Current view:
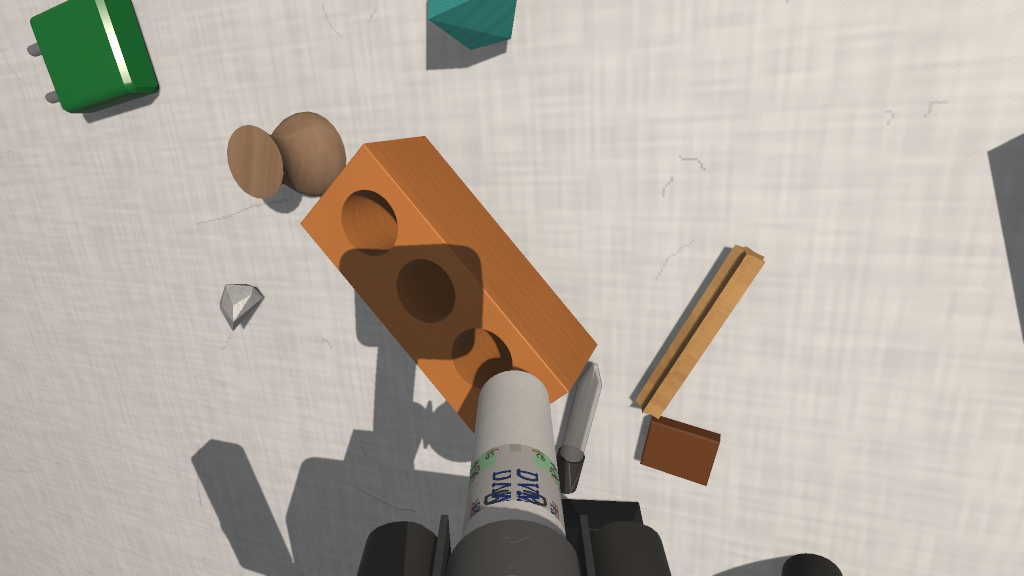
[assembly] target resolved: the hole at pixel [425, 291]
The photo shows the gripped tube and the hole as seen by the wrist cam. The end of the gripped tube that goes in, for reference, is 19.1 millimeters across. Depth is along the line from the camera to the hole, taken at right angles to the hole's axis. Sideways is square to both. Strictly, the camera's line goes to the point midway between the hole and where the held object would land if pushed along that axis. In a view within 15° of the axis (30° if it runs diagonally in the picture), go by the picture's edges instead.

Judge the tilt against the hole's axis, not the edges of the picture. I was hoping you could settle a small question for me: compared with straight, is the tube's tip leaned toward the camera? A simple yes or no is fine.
No
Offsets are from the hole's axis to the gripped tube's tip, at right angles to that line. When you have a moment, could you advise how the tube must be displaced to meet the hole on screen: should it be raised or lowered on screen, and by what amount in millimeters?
Raised, 39.6 mm
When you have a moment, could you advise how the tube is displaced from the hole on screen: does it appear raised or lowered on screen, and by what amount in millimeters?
Lowered, 39.6 mm
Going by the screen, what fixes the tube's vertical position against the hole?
Bring it higher
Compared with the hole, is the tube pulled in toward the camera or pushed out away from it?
Pulled in
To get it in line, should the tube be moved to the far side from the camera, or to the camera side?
To the far side from the camera, 5.6 mm.
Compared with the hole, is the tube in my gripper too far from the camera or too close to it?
It's too close to the camera.
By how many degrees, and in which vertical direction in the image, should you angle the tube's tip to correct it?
15° down
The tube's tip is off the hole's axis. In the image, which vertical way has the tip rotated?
Up
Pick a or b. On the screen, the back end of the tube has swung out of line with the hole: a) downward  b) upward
a
